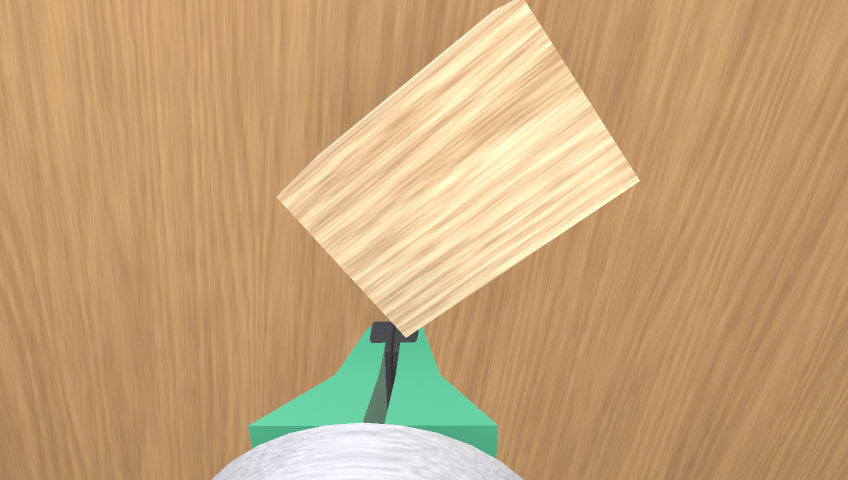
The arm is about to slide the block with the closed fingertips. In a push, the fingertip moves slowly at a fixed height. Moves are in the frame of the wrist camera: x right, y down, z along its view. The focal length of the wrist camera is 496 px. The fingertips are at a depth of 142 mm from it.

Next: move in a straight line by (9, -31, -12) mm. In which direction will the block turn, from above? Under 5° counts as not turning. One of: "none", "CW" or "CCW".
none

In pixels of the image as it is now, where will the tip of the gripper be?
(426, 245)
